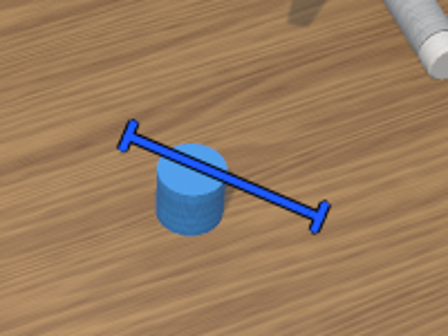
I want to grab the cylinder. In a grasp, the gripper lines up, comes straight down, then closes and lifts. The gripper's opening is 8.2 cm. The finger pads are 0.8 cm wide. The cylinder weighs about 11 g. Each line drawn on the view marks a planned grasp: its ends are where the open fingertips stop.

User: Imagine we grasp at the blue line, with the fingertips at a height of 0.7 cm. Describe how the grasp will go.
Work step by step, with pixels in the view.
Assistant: Open fingertips: [128, 135] and [319, 217]
Way in: clear.
The fingers overlap it by 1.6 cm from their tips.
They only catch its edge, so the first finger pushes it aside.
Answer: A finger catches its edge, and pushes it aside.
